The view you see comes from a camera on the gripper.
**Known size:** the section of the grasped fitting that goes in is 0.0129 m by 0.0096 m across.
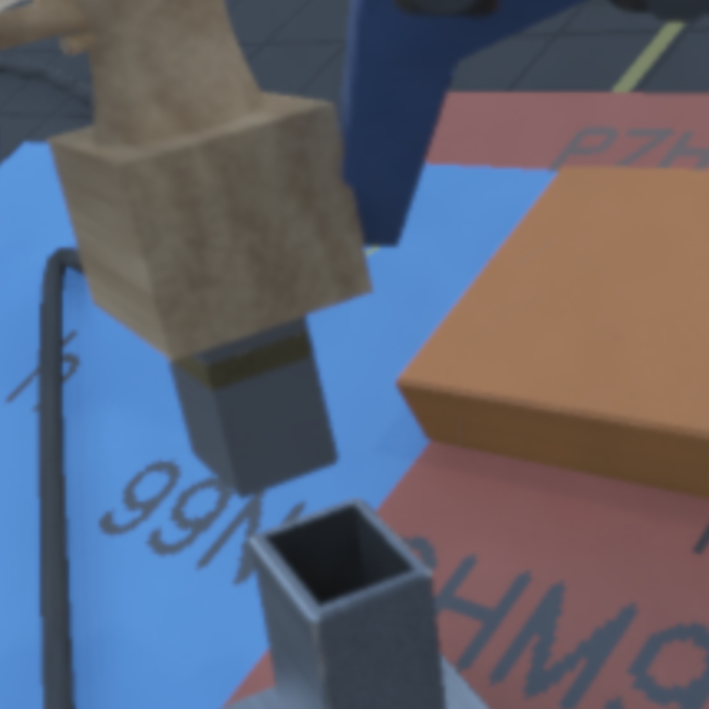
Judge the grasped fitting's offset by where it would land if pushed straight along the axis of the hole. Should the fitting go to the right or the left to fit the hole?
It should go to the right.
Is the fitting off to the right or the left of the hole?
It's off to the left.
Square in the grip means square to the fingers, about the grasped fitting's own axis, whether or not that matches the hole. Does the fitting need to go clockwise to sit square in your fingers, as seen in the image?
Yes
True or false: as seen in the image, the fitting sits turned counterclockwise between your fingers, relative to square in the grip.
True
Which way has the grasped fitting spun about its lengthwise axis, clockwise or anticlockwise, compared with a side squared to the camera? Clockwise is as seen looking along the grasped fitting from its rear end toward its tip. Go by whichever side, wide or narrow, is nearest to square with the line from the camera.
Anticlockwise
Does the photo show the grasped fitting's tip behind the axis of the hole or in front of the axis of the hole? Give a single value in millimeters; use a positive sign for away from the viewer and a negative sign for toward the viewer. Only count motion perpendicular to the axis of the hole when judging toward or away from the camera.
-2.5
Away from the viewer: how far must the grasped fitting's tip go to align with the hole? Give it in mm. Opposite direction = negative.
+2.5
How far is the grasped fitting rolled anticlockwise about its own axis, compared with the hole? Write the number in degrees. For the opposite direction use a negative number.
0
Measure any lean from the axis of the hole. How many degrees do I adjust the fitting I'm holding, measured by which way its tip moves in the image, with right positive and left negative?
-4°
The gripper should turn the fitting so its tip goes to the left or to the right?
So the tip goes to the left.
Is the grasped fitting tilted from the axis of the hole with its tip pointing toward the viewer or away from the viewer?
Toward
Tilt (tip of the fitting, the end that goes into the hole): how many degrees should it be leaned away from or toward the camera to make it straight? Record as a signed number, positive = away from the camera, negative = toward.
10°
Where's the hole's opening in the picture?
[337, 552]
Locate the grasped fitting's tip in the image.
[264, 461]
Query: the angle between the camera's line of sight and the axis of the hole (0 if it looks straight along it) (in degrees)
54 degrees
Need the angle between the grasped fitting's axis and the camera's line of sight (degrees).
68 degrees
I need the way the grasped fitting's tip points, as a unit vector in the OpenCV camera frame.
[0.22, 0.92, 0.31]
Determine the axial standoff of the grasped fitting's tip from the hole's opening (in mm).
12.9 mm
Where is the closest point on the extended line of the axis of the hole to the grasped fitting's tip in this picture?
[320, 438]
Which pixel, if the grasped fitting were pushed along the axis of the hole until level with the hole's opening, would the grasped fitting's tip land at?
[284, 576]
